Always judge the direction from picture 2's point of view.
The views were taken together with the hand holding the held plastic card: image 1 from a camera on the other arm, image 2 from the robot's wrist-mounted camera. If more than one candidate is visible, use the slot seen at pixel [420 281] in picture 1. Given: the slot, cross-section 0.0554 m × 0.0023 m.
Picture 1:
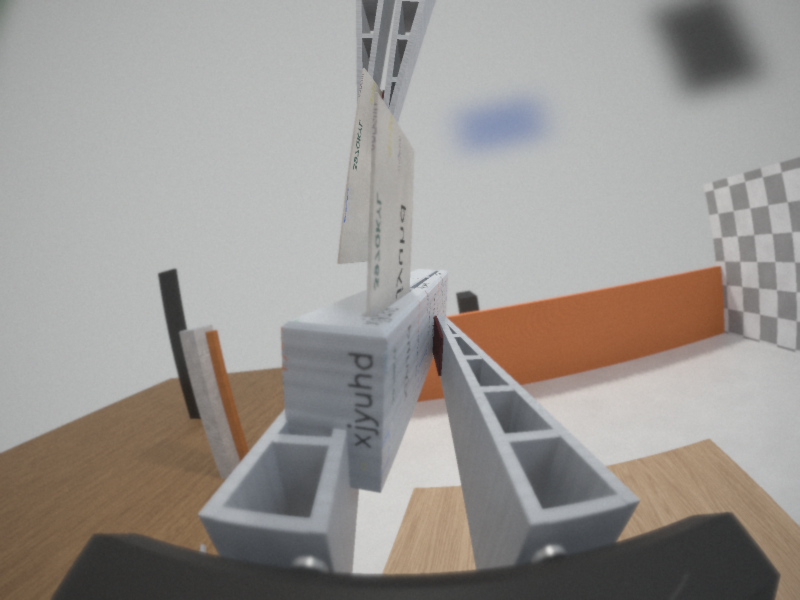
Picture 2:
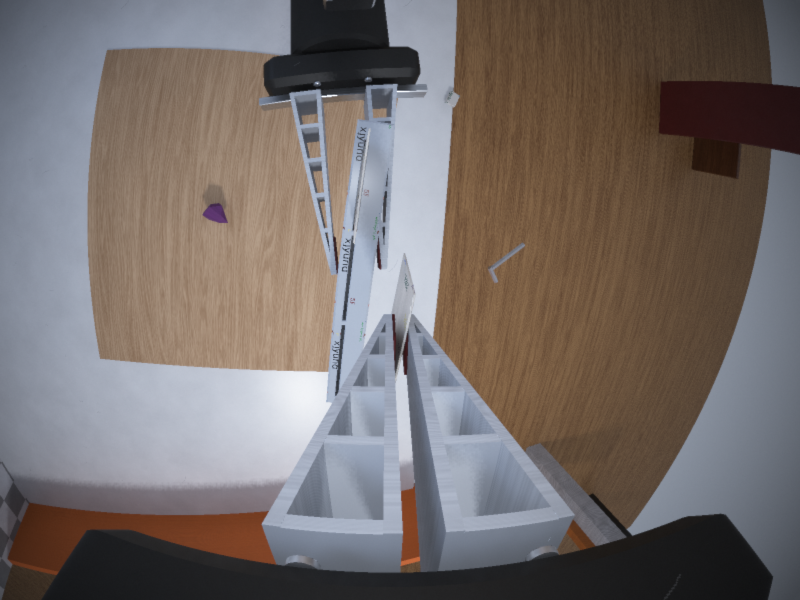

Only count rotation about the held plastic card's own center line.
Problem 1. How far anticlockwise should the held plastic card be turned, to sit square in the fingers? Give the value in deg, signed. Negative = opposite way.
10
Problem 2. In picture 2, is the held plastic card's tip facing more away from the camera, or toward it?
away
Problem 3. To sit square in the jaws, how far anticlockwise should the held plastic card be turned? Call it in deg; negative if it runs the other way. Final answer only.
10
